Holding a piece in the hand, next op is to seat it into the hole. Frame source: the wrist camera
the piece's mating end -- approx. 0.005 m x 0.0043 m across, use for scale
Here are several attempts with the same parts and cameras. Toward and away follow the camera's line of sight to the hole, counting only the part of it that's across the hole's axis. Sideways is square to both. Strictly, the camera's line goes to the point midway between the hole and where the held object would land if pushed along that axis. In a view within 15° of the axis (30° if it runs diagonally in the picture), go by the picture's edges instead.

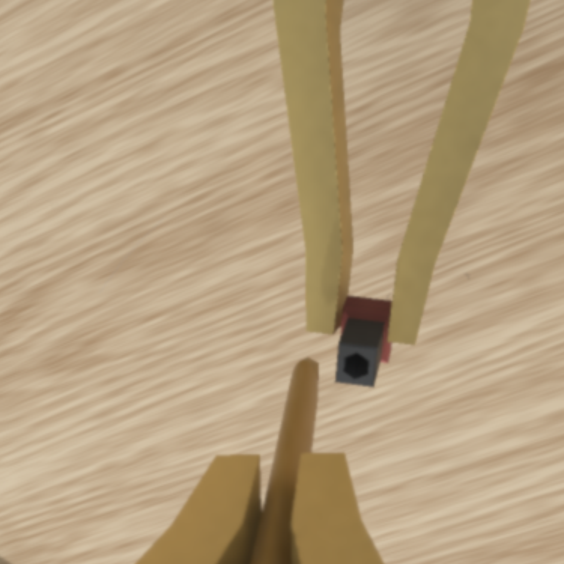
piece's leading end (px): (307, 368)
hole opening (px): (355, 366)
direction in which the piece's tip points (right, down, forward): [-0.05, -0.16, 0.99]
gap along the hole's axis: 1 mm

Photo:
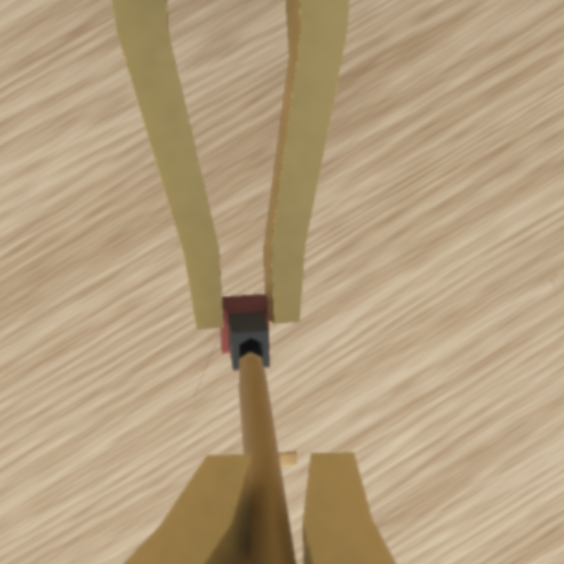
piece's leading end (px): (250, 364)
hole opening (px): (251, 350)
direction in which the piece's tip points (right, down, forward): [-0.21, -0.18, 0.96]
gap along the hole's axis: 15 mm

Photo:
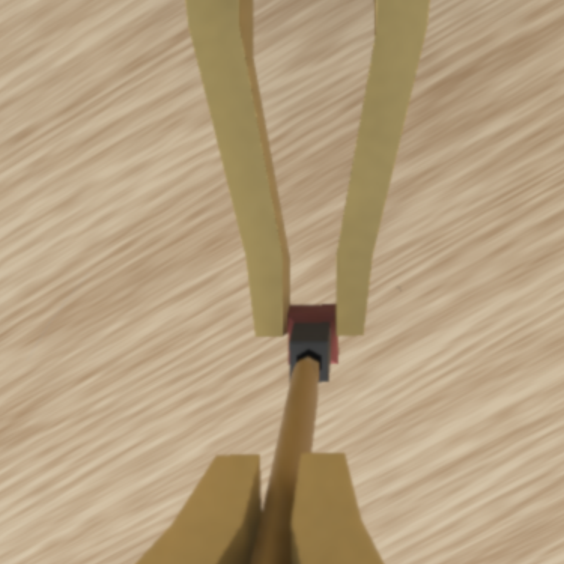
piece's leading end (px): (307, 368)
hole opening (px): (308, 362)
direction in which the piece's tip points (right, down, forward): [-0.05, -0.16, 0.99]
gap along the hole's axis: 3 mm

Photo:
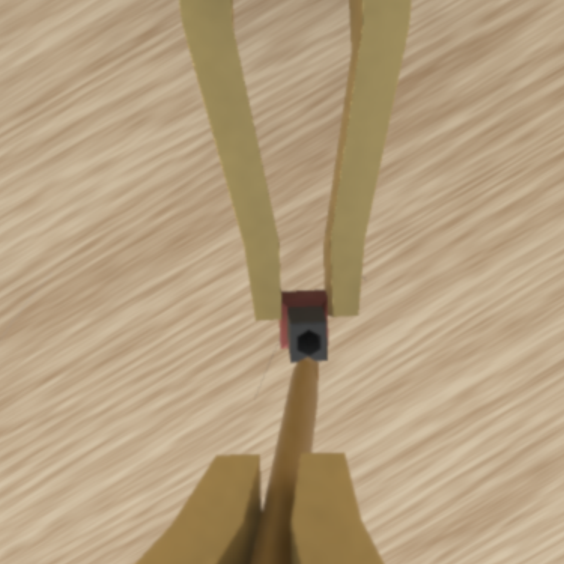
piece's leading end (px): (307, 368)
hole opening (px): (309, 342)
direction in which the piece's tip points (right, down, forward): [-0.05, -0.16, 0.99]
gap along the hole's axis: 12 mm
